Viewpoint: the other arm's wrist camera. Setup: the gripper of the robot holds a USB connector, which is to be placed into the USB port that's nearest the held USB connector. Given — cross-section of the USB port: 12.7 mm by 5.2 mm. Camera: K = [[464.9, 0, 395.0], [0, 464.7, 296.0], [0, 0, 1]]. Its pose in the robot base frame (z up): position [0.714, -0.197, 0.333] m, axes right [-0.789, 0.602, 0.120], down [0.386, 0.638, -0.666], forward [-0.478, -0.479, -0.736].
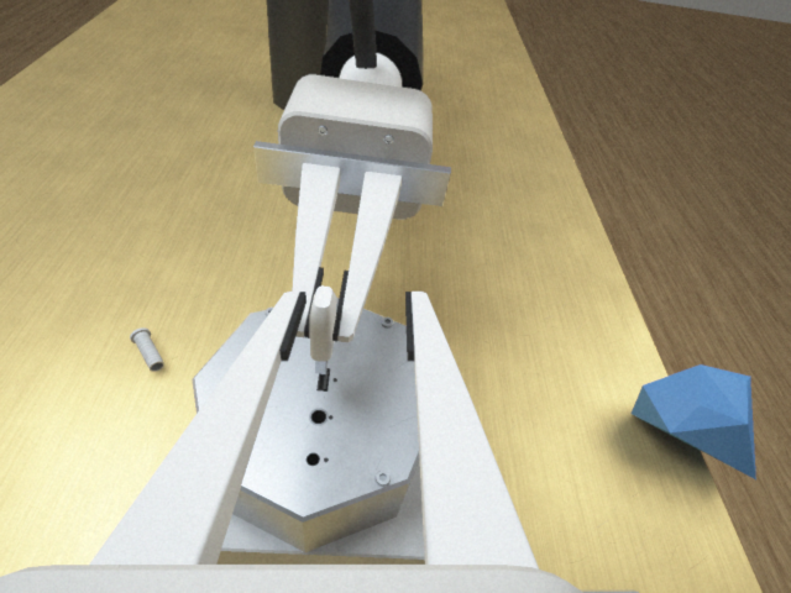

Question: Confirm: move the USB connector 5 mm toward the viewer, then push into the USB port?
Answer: Not yet. That move goes the wrong way. Turn the USB connector 2° anticlockwise, as seen from its upper end. Move the USB connector 5 mm away from the viewer. Then slide it straight in.
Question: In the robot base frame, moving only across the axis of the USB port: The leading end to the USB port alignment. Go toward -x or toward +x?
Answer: -x
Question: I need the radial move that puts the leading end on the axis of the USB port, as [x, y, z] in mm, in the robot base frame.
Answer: [-3.0, -4.0, 0.0]
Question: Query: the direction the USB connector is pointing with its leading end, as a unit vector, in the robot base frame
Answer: [0.00, 0.00, -1.00]
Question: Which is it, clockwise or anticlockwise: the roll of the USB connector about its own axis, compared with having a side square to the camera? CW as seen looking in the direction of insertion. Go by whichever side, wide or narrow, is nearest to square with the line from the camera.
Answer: clockwise
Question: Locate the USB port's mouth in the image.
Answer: (323,379)
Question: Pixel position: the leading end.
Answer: (322,362)
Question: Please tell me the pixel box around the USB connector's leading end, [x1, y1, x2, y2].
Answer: [315, 350, 330, 374]
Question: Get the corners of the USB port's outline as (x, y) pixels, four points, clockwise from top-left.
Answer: (319,367), (330,368), (327,391), (316,390)
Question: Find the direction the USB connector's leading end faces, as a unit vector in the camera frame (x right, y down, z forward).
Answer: [-0.12, 0.67, 0.74]
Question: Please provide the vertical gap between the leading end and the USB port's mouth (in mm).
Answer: 22 mm
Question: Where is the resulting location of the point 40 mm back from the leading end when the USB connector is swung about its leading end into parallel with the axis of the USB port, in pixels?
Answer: (323,301)
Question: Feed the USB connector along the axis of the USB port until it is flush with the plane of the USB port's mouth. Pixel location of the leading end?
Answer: (322,388)
